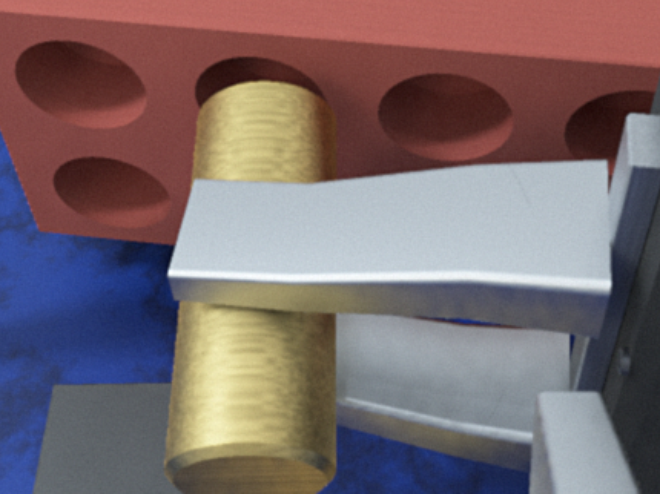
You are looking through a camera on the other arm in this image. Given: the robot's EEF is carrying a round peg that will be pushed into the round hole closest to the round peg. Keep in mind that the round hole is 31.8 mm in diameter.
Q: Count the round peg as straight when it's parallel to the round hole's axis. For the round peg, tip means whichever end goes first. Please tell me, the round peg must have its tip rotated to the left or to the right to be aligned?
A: To the right.

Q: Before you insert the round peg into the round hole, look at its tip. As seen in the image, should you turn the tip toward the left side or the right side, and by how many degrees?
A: The right side, 9 degrees

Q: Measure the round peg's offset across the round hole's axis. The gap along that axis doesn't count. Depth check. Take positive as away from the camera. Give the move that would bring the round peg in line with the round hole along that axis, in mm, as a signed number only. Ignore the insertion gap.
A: +5.5

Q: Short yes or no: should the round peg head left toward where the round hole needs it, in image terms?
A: Yes

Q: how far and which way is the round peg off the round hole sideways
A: 2.4 mm right

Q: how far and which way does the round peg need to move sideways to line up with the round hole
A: 2.4 mm left

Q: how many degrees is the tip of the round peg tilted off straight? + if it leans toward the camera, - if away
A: +3°

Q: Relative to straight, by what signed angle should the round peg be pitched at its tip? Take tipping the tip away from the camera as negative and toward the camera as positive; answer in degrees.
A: -3°
